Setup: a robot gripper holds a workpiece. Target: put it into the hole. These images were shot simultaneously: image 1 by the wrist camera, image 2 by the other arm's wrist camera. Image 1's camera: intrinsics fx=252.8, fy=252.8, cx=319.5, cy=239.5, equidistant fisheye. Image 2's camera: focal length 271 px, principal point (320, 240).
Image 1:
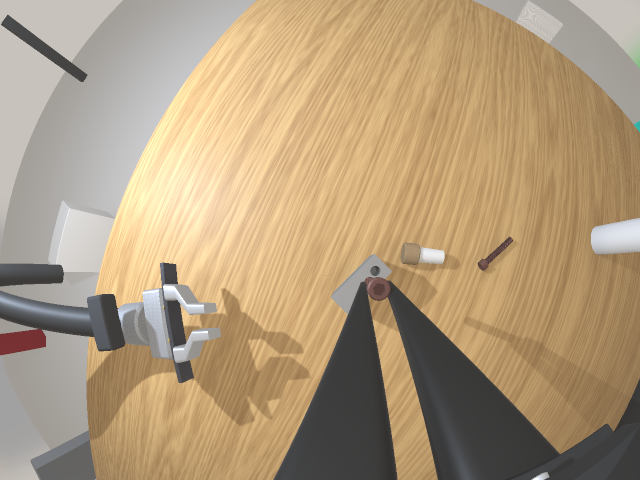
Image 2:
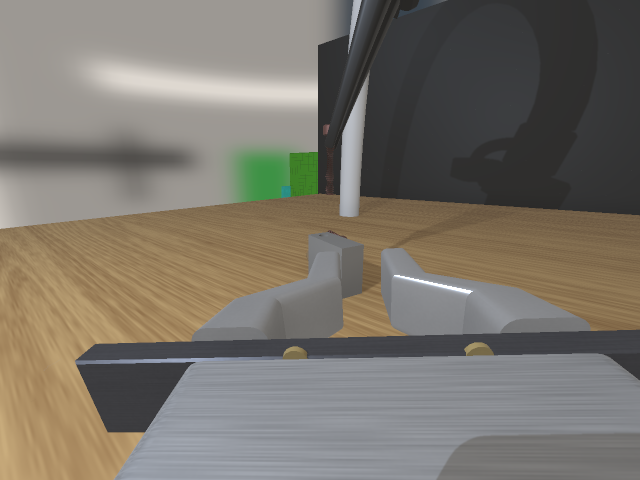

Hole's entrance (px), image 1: (375, 271)
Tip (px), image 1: (369, 281)
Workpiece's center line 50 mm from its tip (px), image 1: (377, 288)
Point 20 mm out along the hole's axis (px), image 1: (378, 271)
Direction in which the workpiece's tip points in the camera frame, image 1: [0.10, 0.10, 0.99]
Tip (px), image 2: (329, 194)
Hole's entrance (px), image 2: (323, 235)
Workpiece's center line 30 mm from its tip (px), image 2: (330, 159)
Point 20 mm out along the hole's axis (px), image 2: (324, 214)
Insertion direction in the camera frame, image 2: [0.00, 0.97, 0.25]
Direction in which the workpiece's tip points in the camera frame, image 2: [0.00, 0.97, 0.25]
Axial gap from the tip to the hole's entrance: 39.9 mm
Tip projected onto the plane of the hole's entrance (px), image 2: (329, 238)
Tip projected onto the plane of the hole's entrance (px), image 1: (365, 278)
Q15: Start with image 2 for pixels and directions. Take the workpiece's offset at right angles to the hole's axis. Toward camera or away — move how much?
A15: 10.3 mm away from the camera.
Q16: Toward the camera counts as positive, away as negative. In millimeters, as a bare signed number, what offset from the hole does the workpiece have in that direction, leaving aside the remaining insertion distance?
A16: 10.3
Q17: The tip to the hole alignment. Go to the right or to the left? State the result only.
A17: Left
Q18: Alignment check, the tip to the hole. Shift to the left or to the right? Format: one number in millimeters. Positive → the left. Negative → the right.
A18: 5.0
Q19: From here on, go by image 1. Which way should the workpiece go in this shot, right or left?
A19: It should go right.
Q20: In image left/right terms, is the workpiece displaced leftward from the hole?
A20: Yes
